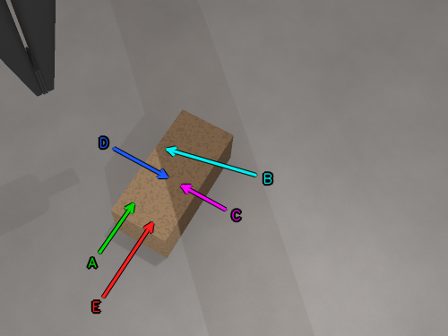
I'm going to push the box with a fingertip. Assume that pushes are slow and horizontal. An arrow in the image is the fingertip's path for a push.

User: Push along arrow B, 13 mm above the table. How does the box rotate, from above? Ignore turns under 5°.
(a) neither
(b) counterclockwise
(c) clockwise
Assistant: b
